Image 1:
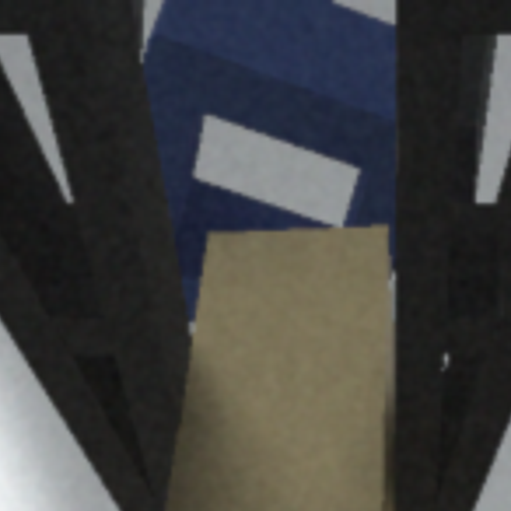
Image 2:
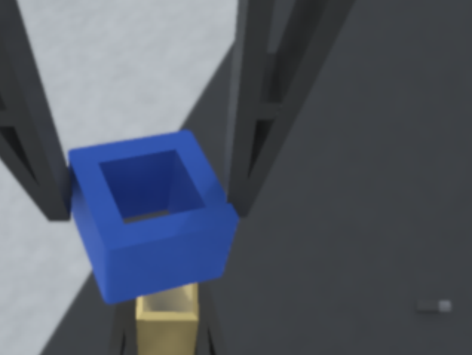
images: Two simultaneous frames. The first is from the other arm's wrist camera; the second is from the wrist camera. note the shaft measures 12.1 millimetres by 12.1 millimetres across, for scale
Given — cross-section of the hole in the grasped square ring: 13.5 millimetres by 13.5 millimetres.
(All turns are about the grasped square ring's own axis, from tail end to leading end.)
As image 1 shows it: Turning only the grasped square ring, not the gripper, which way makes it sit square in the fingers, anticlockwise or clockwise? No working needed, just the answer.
Anticlockwise
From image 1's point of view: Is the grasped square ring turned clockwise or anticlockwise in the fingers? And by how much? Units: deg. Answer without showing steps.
Clockwise, 20 degrees
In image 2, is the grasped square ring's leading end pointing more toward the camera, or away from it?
Away
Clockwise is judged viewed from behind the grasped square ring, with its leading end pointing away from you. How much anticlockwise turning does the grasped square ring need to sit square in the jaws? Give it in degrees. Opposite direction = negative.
-20
